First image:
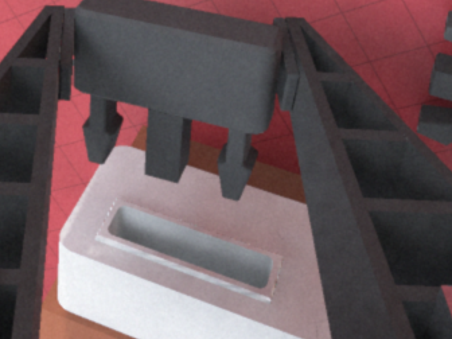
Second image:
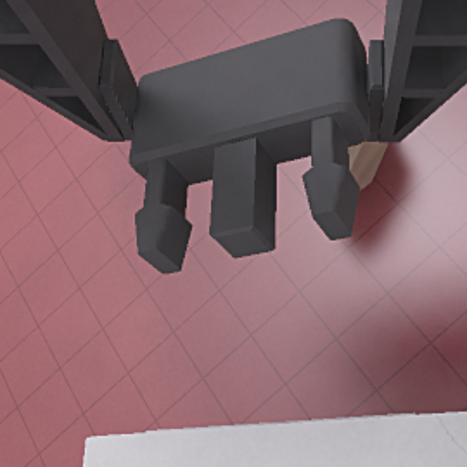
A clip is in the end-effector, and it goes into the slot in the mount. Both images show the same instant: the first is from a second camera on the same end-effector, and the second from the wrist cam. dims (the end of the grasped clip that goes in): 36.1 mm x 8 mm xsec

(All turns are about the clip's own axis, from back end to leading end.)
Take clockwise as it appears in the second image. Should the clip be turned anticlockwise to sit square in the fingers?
No

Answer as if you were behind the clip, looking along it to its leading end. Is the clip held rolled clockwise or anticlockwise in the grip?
Clockwise

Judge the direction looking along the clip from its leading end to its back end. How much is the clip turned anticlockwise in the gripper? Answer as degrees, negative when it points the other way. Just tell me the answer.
21
